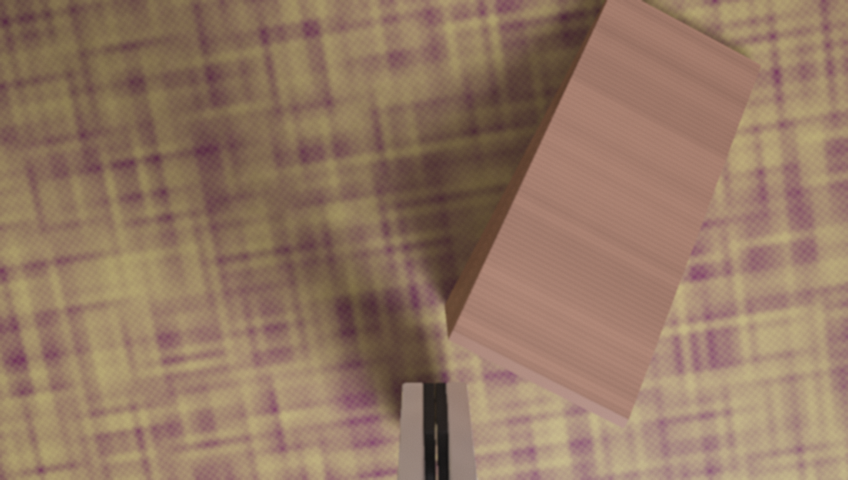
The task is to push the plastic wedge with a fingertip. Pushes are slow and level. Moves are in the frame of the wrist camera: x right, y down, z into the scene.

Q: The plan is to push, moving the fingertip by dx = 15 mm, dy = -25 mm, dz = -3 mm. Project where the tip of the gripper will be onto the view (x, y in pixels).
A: (502, 311)

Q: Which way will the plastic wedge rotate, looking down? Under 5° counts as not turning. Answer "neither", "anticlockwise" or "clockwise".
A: neither
